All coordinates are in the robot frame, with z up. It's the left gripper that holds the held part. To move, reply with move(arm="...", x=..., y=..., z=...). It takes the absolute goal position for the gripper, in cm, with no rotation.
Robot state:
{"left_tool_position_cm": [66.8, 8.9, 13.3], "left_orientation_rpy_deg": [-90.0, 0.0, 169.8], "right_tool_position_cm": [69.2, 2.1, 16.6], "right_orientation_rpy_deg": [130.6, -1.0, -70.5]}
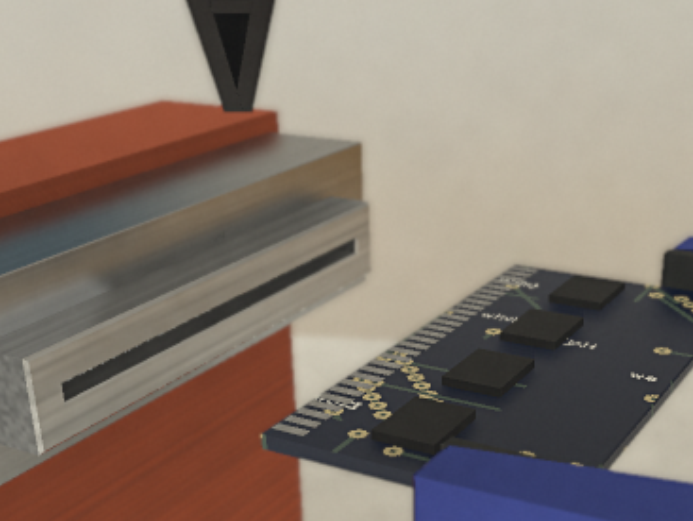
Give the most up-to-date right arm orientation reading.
[130.6, -1.0, -70.5]
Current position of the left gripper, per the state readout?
[66.8, 8.9, 13.3]
